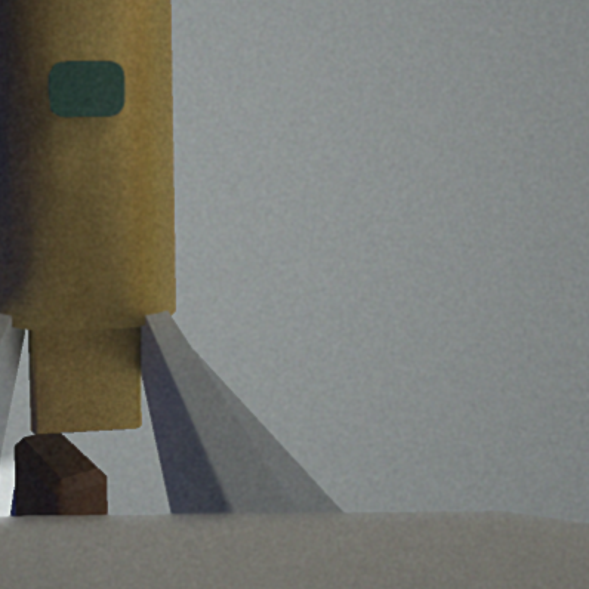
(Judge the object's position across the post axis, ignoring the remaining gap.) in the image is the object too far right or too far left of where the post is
too far right
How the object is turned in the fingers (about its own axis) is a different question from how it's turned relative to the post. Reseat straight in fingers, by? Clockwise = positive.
+4°
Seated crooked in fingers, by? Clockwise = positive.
-4°
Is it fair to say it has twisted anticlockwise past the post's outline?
No
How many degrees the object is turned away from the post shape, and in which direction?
23° clockwise
